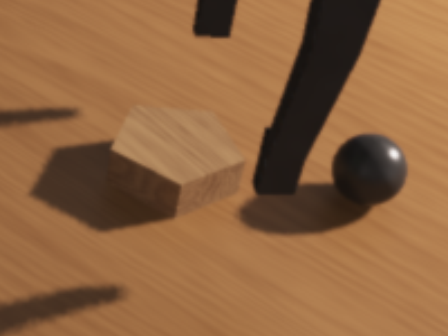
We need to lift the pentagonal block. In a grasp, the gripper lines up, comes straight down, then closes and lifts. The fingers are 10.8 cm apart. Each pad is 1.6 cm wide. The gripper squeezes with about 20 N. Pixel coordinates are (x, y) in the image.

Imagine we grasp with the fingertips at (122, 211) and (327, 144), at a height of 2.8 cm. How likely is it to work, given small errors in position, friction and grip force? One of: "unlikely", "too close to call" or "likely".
unlikely
